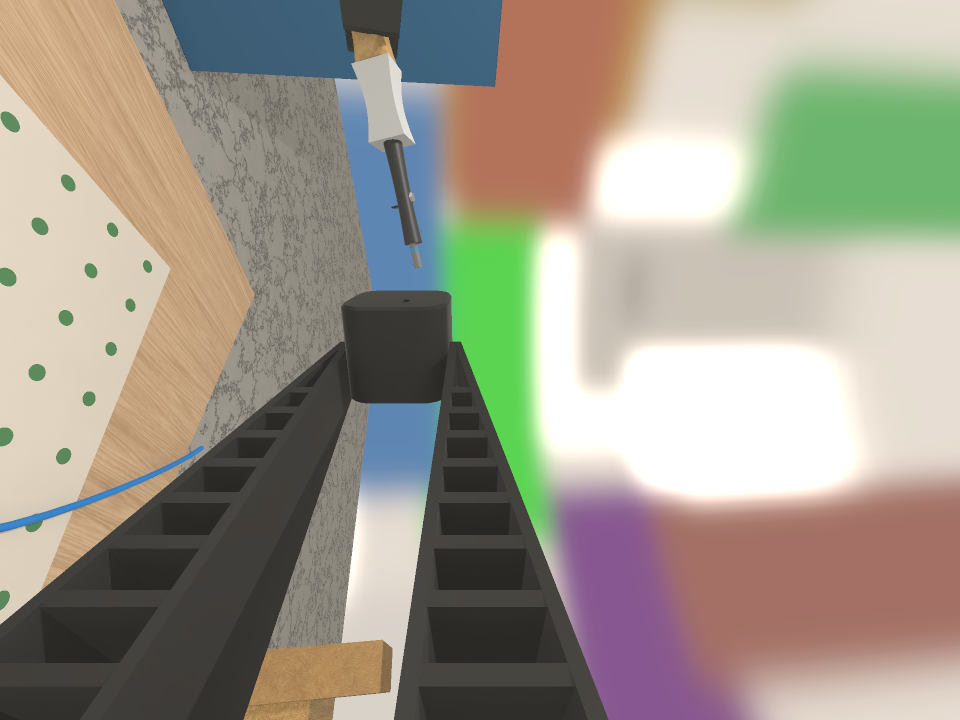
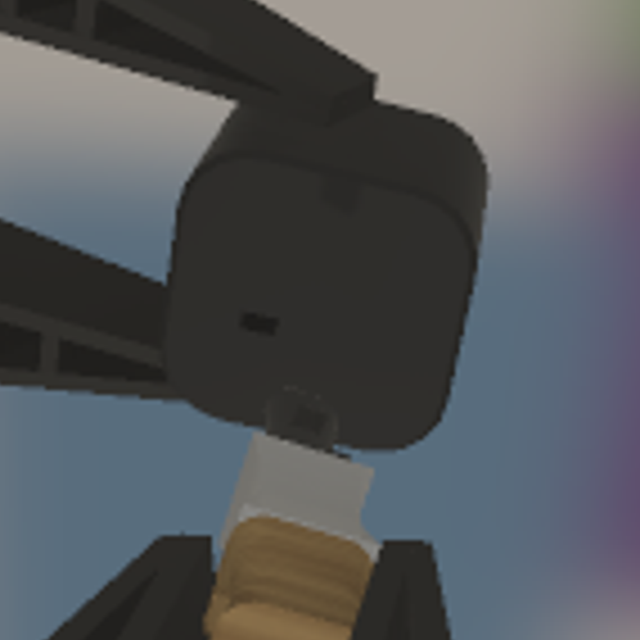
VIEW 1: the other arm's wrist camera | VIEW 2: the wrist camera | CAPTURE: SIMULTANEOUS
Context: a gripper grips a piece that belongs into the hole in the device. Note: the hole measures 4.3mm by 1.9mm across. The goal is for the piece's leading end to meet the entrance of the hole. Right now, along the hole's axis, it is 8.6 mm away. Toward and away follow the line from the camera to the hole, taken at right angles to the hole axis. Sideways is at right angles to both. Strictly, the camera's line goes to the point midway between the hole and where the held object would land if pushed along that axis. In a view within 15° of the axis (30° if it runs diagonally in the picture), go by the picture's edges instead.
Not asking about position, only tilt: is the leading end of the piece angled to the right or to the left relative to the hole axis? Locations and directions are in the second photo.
Left

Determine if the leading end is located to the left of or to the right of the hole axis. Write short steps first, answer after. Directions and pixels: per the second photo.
Leading end at (302, 398), hole at (258, 323)
Gap along the axis ≈ 8.6 mm
Pushed straight in, it lands at (313, 364)
Its miss has a component of 66.0 px to the right
Scale that way ≈ 10.0 px/mm
Offset = 66.0 / 10.0 = 6.6 mm
Answer: Right

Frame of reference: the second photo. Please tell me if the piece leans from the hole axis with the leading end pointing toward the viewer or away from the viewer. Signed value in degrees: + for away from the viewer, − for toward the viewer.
11

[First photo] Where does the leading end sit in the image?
(418, 267)

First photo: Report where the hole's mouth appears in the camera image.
(406, 300)

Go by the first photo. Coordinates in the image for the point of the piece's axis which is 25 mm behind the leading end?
(399, 176)

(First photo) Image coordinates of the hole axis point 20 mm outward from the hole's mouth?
(401, 226)

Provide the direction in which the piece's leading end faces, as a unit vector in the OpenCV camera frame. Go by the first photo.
[0.17, 0.96, 0.23]

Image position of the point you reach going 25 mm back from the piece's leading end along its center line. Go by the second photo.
(298, 474)

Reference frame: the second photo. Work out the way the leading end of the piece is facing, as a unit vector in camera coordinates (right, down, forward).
[-0.16, -0.34, 0.93]

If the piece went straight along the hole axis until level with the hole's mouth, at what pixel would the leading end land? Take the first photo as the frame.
(419, 297)

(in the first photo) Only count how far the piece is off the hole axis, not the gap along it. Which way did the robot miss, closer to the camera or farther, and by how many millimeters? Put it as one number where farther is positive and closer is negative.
+5.6 mm
